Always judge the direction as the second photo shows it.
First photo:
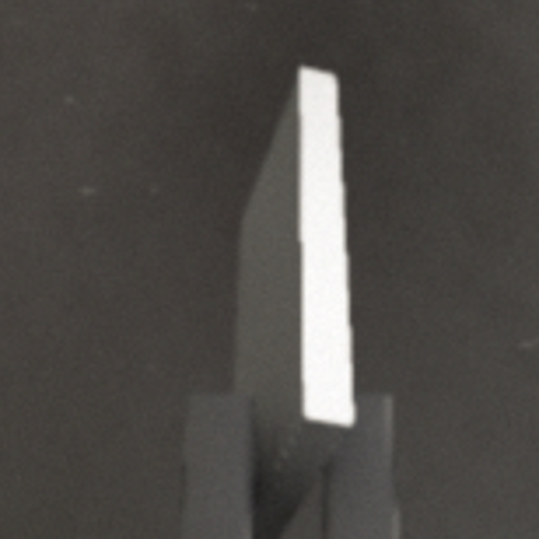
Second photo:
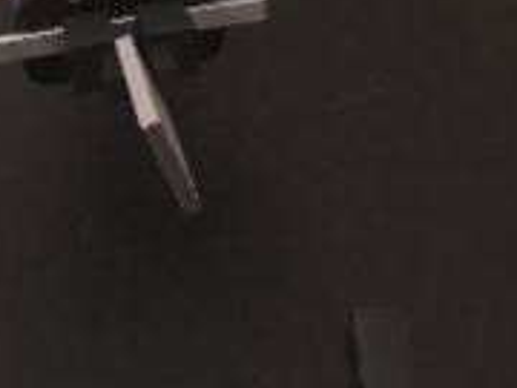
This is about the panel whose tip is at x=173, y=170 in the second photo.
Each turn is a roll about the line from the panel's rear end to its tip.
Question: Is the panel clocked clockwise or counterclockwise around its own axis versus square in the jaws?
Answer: counterclockwise
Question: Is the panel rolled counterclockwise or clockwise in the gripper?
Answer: counterclockwise
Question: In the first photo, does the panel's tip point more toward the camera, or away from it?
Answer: away
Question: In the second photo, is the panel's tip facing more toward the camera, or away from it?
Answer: toward
